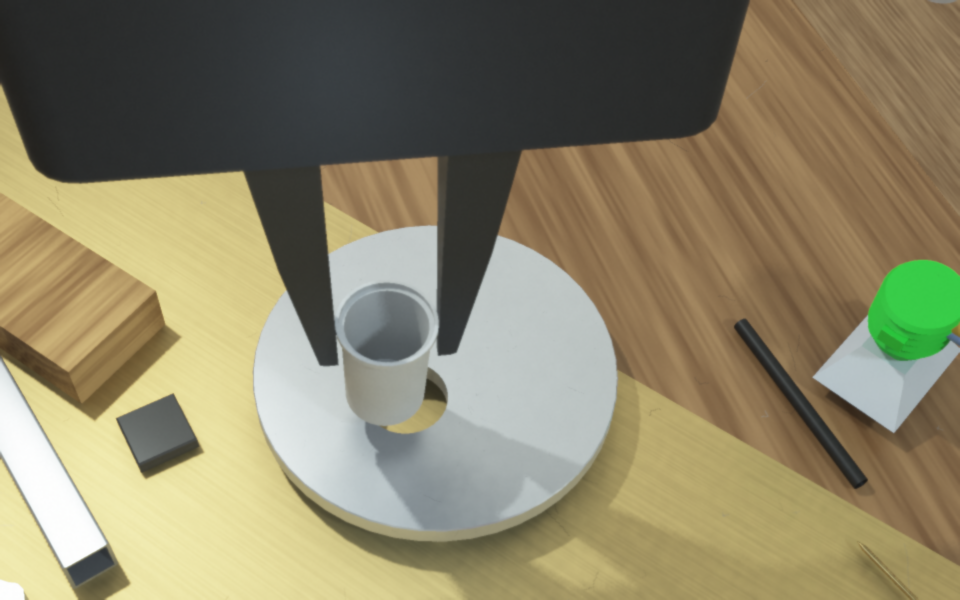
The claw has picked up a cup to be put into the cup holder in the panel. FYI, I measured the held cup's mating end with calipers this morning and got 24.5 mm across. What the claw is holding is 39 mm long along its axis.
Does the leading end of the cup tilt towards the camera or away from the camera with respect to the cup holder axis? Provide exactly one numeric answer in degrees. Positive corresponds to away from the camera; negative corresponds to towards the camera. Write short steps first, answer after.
If it were straight, the cup would be seen about 32° from end-on
It's seen about 30° from end-on
Its back end leans 32 - 30 = 2° towards the camera, so its leading end points away from the camera
So: 2
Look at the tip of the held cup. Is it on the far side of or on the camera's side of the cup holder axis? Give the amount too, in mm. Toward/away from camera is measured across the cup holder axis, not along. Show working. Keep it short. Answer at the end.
Leading end at [384, 391], cup holder at [405, 396]
Gap along the axis ≈ 12.4 mm
Pushed straight in, it lands at [385, 411]
Its miss has a component of 14.5 px towards the camera
Scale that way ≈ 2.66 px/mm
Offset = 14.5 / 2.66 = 5.5 mm
So: 5.5 mm to the camera's side
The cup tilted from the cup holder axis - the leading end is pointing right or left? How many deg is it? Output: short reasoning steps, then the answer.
Leading end at [384, 391]
30 mm back along its center line: [386, 339]
If it were straight, that would be at [382, 336]
The difference has a component of 3.7 px right
At about 3.43 px/mm, that's 3.7 / 3.43 = 1.1 mm
Its back end leans asin(1.1 / 30) = 2° that way, so its leading end points left
So: 2 deg left
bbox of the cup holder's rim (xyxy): [363, 361, 448, 433]
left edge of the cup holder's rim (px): [363, 398]
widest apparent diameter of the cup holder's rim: 85 px
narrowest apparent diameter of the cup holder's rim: 72 px
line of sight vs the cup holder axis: 32 deg
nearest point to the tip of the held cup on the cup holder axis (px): [405, 375]
